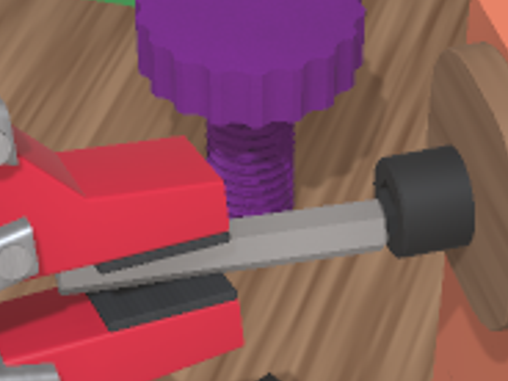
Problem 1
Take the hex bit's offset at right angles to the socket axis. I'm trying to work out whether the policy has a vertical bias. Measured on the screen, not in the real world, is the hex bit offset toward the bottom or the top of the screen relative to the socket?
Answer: Bottom

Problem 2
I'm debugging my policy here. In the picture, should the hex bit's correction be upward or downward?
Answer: Upward

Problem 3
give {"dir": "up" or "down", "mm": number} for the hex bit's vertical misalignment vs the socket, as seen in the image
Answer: {"dir": "down", "mm": 2}

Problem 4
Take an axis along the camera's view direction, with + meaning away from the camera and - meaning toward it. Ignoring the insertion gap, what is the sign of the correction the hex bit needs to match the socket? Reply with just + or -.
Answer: -

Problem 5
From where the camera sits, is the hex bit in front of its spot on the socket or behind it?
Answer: behind

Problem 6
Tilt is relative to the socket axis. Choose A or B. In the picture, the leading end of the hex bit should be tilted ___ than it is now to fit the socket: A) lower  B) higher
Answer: B
